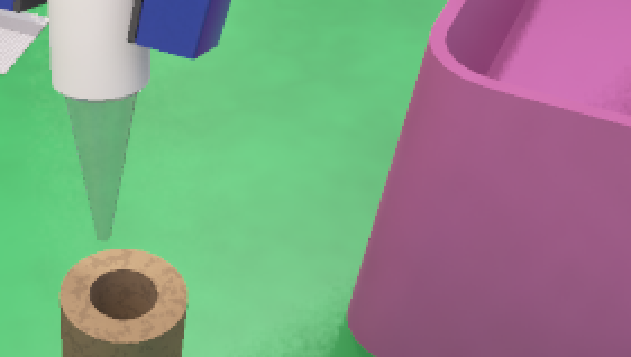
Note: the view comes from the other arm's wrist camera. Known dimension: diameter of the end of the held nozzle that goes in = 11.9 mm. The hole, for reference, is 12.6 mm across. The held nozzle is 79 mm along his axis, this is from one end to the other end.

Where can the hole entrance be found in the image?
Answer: (123, 293)

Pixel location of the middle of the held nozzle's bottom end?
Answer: (103, 237)

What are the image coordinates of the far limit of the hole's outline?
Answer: (123, 269)

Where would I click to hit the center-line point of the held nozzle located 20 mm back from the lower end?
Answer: (101, 131)

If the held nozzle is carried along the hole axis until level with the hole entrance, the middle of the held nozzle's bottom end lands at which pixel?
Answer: (102, 289)

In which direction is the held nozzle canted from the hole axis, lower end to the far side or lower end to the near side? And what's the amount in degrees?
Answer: Near side, 13 degrees

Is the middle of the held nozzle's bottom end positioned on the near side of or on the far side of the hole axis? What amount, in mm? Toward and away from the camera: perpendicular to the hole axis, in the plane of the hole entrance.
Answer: Far side, 1.1 mm

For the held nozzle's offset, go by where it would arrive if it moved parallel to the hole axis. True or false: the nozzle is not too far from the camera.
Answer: False
